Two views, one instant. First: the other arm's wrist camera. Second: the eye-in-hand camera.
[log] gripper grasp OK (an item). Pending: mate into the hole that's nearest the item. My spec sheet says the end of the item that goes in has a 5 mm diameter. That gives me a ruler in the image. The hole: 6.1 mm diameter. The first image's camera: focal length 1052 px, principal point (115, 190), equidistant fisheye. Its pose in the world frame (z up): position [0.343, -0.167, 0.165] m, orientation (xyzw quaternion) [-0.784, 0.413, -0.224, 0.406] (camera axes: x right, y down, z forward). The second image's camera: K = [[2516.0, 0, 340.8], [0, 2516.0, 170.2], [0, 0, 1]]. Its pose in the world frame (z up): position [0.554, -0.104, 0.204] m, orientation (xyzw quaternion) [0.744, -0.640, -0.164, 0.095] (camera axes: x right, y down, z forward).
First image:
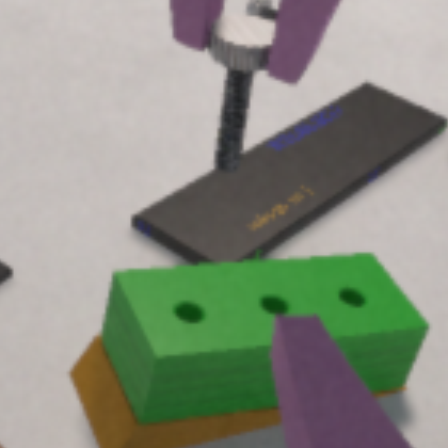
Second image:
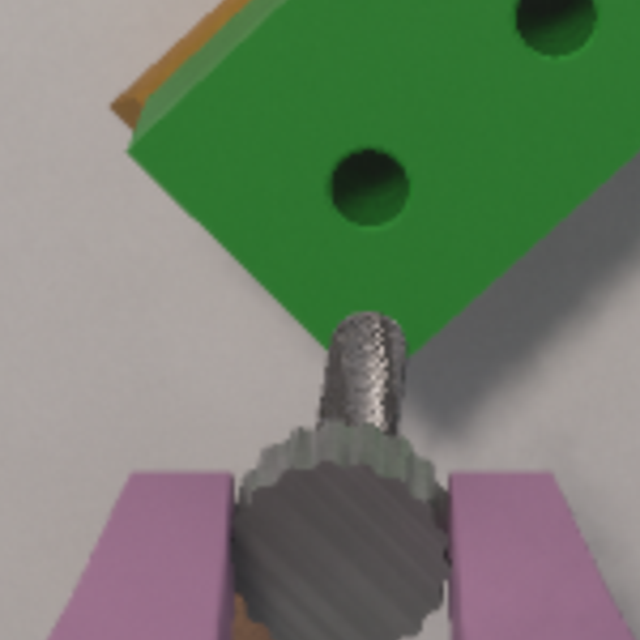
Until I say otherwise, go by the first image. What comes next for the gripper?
Tilt the item's rear end 4° to the right and 5° further from the camera, pivoting on its tip. Move the item 1 mm further from the camera. Then slide it straight in.
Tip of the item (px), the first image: (226, 165)
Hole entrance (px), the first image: (189, 312)
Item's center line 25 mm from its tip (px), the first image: (244, 44)
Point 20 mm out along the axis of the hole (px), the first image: (210, 230)
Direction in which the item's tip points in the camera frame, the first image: [-0.07, 0.81, 0.58]
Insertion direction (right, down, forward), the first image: [-0.16, 0.84, 0.53]
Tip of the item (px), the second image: (369, 345)
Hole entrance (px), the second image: (369, 189)
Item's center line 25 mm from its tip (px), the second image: (341, 537)
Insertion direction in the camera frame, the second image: [0.01, -0.25, 0.97]
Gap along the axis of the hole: 35 mm
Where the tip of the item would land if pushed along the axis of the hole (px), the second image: (370, 199)
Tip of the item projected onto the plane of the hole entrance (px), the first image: (188, 314)

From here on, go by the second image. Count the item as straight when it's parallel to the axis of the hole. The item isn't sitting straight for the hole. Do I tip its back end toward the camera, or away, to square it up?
Toward

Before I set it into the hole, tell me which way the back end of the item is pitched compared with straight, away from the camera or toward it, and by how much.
Away from the camera by 6°
